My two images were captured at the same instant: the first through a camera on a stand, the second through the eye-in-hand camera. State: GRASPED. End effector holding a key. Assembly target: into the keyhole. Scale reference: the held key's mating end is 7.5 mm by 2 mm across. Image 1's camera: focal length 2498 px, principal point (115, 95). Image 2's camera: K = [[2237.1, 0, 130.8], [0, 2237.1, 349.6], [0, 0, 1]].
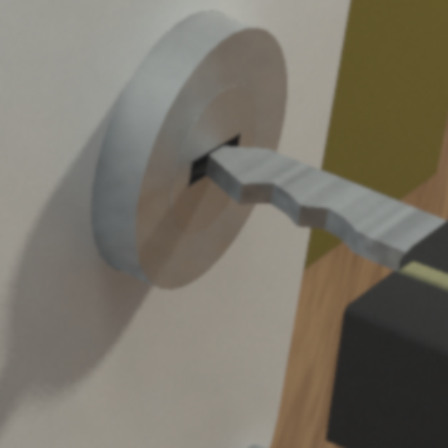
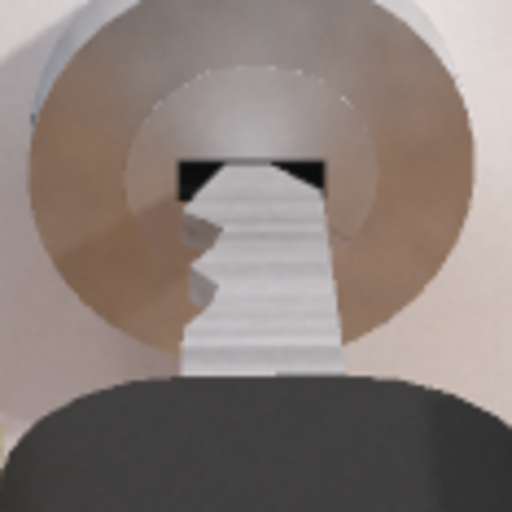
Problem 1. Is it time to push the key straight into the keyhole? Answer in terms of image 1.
Yes. It's lined up and straight, so slide it straight in.
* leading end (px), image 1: (214, 160)
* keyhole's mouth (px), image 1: (214, 159)
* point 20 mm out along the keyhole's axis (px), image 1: (420, 243)
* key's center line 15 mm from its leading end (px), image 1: (367, 223)
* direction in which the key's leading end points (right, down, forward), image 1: [-0.82, -0.33, 0.47]
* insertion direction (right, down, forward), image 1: [-0.82, -0.33, 0.47]
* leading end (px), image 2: (247, 180)
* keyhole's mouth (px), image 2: (251, 179)
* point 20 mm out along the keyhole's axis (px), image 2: (270, 392)
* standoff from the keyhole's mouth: 0.2 mm
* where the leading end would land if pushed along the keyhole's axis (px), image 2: (246, 179)
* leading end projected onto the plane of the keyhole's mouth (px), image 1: (212, 160)
